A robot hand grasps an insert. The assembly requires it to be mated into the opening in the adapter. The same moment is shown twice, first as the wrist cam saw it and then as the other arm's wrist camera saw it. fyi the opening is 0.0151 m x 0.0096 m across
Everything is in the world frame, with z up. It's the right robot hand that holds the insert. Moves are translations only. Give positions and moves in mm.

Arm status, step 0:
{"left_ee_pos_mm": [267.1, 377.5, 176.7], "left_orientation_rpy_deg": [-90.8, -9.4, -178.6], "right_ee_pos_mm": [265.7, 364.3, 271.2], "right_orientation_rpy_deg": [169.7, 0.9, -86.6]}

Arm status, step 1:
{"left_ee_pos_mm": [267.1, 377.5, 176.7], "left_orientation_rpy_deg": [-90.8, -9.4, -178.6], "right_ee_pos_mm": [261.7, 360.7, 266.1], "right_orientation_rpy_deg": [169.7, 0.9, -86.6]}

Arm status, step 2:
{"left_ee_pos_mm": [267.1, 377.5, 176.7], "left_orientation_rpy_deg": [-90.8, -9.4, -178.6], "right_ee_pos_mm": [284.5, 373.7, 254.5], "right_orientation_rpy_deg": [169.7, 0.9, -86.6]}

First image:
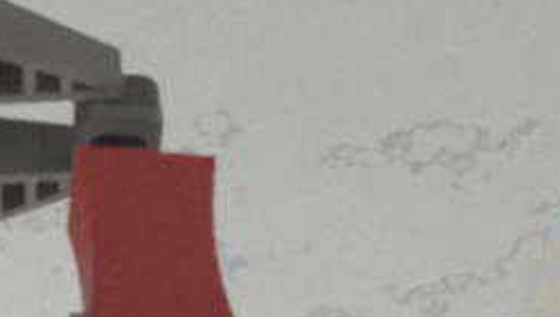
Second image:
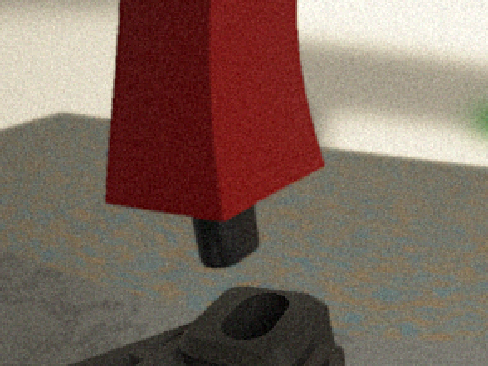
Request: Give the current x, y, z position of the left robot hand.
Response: [267.1, 377.5, 176.7]

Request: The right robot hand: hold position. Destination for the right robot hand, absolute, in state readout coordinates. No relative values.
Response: [284.5, 373.7, 254.5]
